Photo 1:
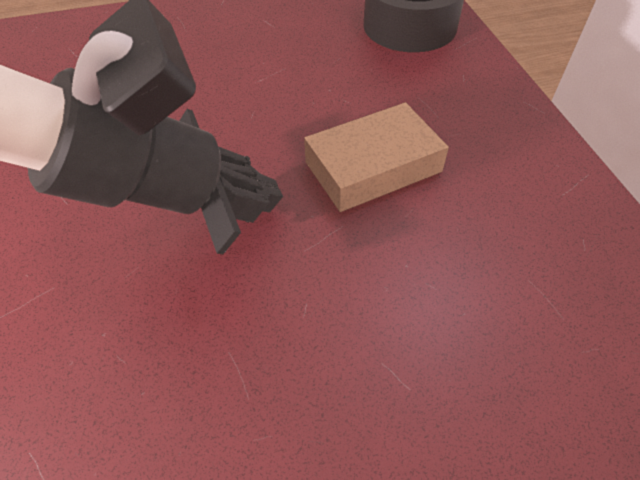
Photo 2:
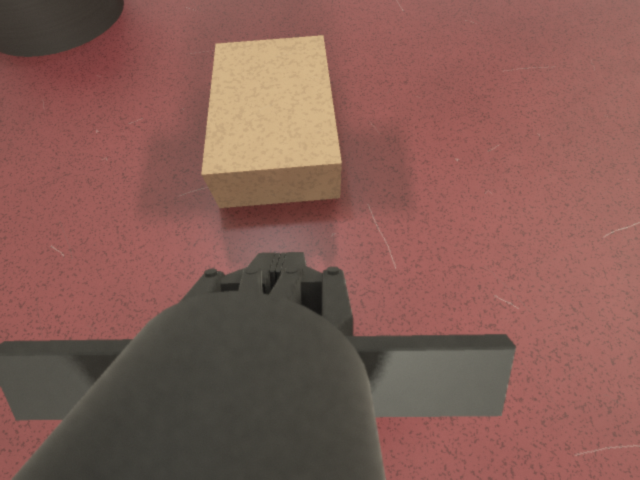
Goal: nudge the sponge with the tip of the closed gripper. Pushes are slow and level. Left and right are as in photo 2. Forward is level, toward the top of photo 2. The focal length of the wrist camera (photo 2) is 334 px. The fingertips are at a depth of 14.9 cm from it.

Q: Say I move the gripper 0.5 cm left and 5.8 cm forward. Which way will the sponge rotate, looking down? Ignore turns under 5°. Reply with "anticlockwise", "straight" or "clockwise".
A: straight
